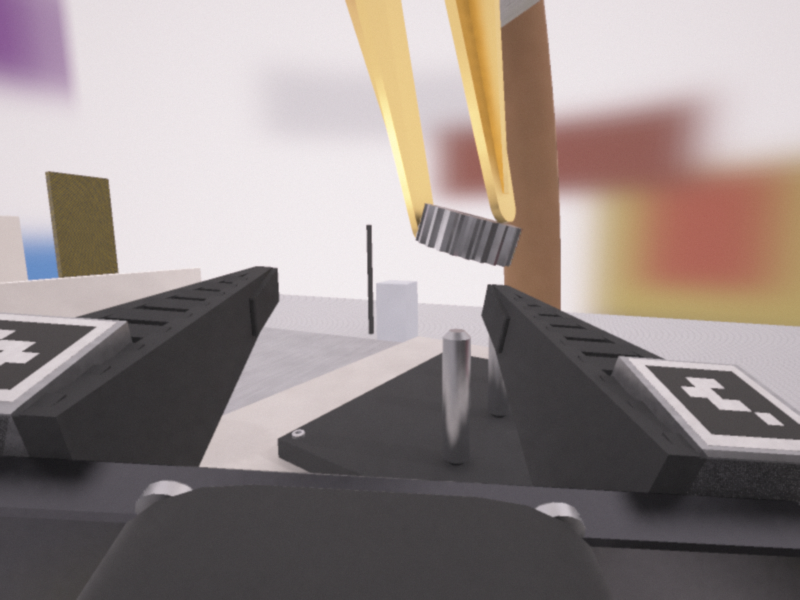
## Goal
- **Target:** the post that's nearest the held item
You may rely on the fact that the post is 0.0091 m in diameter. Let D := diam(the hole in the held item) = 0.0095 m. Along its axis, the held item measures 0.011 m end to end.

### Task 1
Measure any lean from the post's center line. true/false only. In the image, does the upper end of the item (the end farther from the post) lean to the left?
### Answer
false

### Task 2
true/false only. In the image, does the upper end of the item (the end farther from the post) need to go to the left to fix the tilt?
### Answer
true

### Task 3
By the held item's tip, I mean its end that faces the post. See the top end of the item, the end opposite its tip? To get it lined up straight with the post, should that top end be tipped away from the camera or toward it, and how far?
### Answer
Away from the camera, 5 degrees.

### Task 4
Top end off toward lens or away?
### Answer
toward

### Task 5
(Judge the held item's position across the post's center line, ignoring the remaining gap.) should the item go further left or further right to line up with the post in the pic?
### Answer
further left
